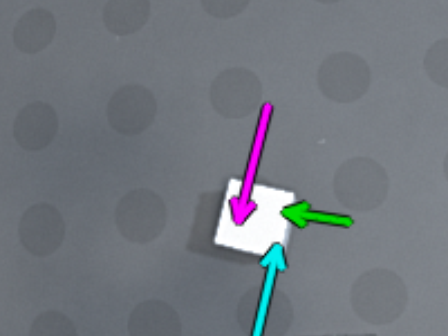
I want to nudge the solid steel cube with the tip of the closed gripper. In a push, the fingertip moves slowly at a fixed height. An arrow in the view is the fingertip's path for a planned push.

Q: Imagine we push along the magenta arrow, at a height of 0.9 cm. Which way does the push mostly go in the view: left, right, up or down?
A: down

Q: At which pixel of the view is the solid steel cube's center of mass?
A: (257, 221)

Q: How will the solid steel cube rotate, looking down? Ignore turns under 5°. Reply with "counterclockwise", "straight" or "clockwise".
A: counterclockwise
